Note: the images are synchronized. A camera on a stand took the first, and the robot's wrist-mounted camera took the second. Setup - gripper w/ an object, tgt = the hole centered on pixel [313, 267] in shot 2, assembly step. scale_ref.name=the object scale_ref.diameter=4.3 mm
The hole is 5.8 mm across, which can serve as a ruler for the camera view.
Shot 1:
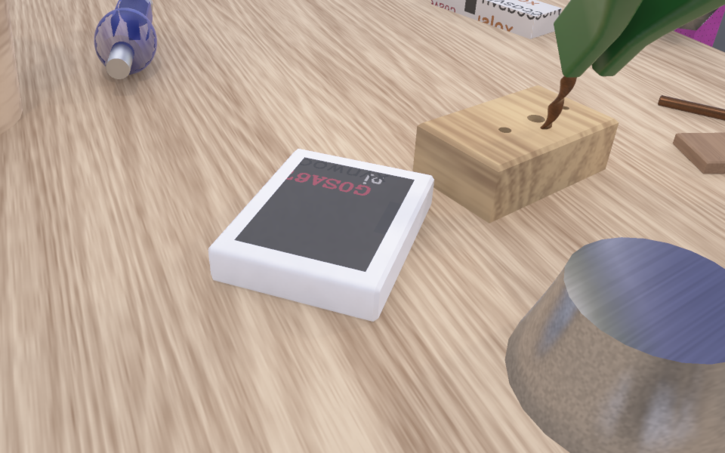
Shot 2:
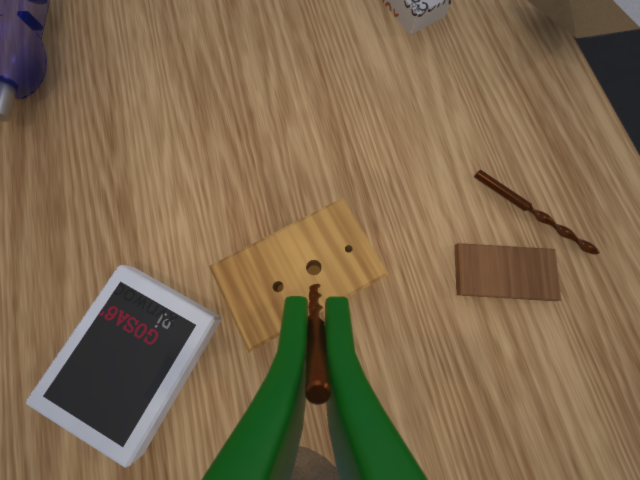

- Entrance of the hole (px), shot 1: (536, 118)
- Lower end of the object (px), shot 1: (546, 127)
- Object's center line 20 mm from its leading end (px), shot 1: (568, 79)
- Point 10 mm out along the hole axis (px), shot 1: (542, 89)
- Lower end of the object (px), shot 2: (314, 286)
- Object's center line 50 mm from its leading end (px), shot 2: (317, 360)
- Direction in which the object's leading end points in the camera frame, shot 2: [-0.02, -0.13, 0.99]
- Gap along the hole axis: 1 mm
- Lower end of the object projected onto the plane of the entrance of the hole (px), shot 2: (314, 286)
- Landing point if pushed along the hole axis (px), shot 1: (545, 128)
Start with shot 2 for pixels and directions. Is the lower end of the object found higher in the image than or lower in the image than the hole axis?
Lower
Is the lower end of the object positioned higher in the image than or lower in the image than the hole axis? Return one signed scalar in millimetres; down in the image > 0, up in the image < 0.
7
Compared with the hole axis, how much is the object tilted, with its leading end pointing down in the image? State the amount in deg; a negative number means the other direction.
-21
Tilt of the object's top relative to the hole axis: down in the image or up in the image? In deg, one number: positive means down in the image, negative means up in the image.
21
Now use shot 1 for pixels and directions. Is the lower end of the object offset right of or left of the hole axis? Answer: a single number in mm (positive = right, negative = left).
4
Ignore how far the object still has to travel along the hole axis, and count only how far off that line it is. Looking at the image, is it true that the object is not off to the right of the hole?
No
